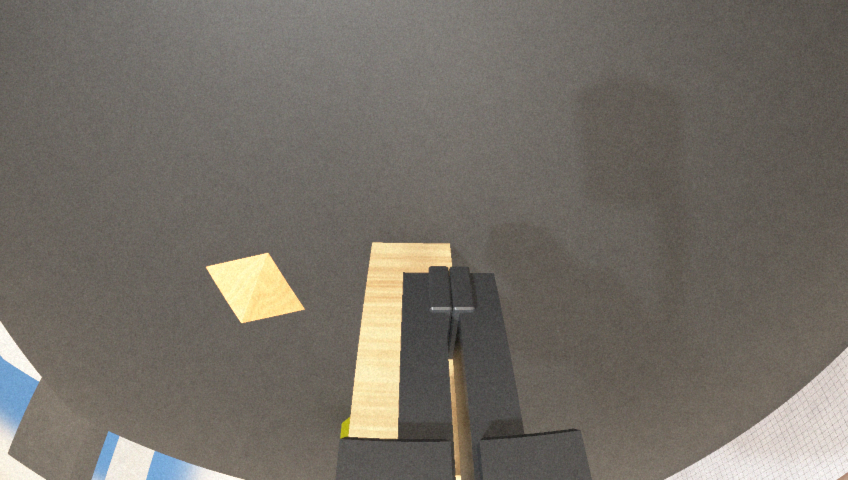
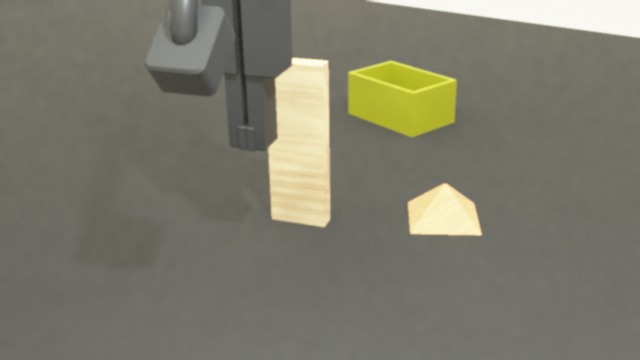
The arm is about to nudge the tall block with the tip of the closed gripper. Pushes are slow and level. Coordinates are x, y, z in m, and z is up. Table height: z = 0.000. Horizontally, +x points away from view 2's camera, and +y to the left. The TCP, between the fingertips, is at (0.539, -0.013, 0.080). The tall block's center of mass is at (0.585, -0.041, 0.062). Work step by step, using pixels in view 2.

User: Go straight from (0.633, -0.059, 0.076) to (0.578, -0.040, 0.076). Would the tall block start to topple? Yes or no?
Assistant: Center of mass: (298, 143)
Path: (322, 102) to (295, 128)
The push is 0.076 m up, and the edge of the base is 0.007 m past the center of mass.
Tipping takes table friction over about 0.1, and most tables have more.
Answer: Yes
